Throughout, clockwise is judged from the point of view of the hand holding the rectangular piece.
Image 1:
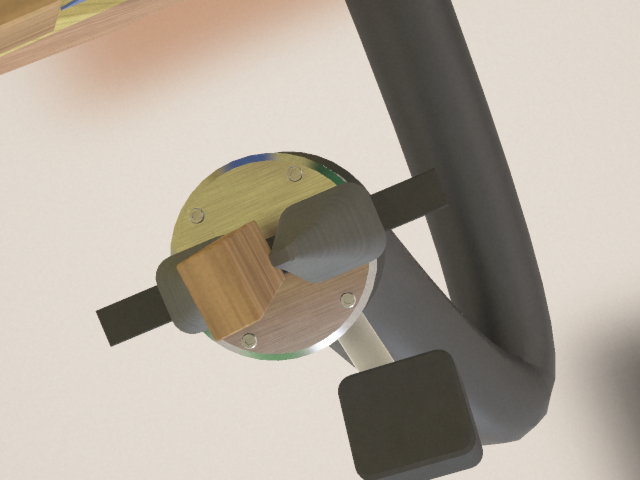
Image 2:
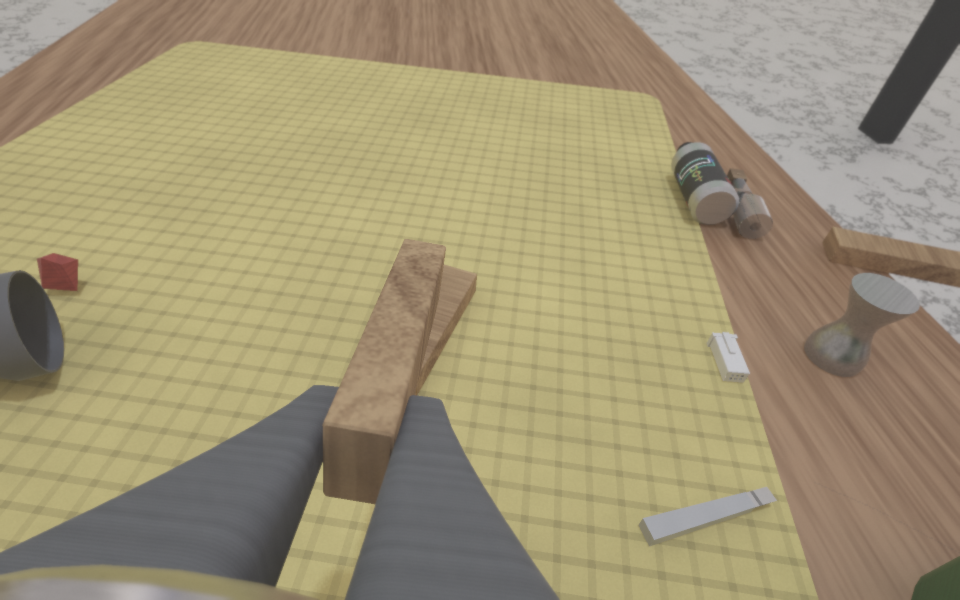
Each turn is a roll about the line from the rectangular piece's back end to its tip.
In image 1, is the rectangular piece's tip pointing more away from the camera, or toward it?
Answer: Toward
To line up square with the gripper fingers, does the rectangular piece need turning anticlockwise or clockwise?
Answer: Anticlockwise
